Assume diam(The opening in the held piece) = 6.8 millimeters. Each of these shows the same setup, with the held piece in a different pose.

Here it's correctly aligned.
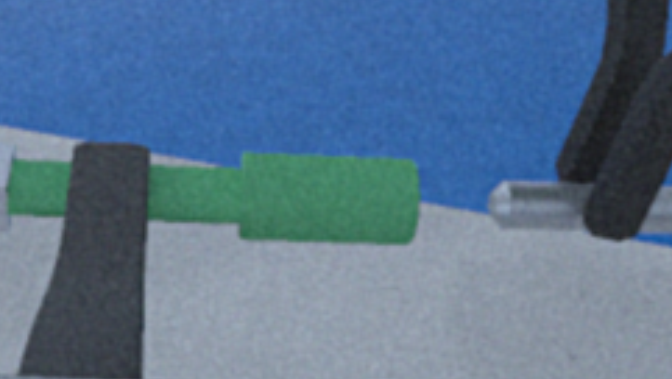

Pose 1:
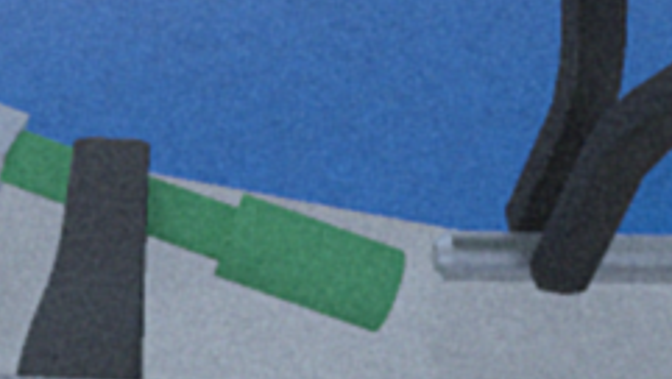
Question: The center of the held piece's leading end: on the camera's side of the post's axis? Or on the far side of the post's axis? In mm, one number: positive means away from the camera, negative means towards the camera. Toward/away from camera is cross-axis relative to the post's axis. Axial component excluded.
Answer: 4
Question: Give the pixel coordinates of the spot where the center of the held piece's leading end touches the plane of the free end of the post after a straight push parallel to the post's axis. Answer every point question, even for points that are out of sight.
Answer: (425, 292)

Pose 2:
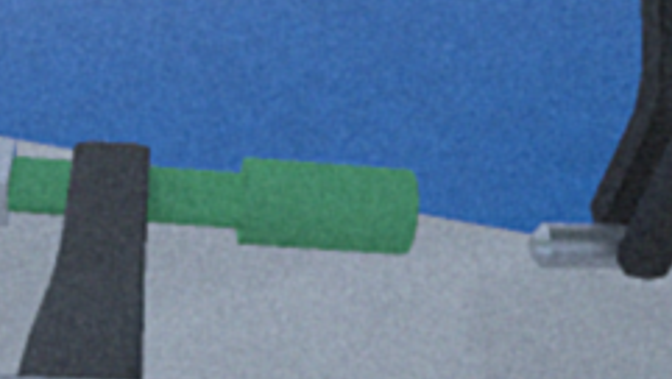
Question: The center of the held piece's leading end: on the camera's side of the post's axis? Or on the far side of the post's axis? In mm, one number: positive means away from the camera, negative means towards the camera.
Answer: -7
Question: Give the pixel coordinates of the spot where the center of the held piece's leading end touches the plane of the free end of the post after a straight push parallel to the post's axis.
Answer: (551, 216)

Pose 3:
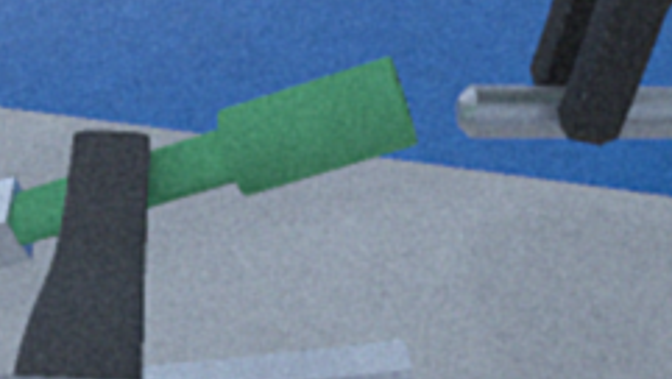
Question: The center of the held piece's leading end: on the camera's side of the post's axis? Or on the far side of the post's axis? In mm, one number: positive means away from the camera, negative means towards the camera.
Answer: 0
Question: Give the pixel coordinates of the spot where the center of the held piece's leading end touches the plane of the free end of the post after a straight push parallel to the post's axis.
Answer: (458, 100)

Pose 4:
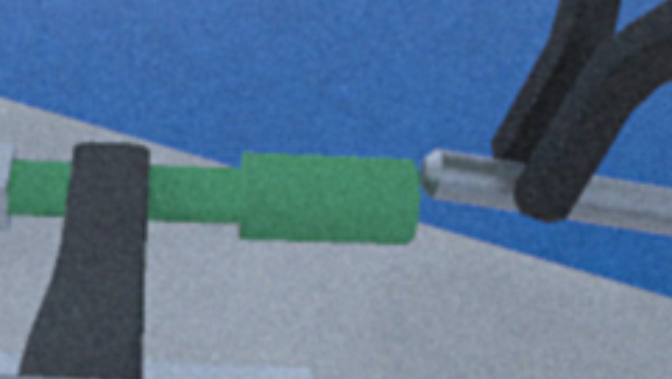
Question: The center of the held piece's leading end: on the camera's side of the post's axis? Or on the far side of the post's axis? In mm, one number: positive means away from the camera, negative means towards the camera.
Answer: 0
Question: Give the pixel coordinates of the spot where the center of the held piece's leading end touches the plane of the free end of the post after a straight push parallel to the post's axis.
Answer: (416, 203)

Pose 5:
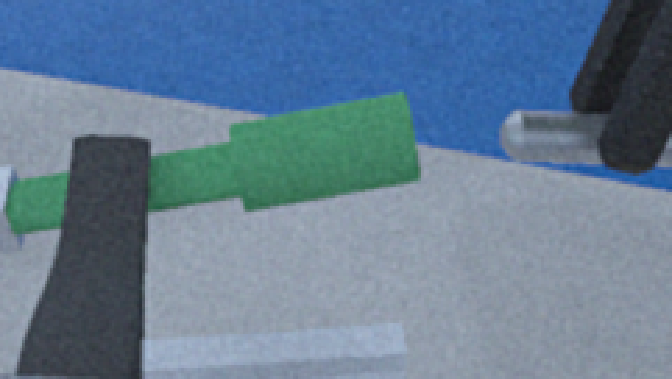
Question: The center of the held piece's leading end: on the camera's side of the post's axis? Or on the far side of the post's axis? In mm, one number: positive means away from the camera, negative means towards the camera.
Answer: -2
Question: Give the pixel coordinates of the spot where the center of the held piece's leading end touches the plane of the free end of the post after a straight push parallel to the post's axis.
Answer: (508, 140)
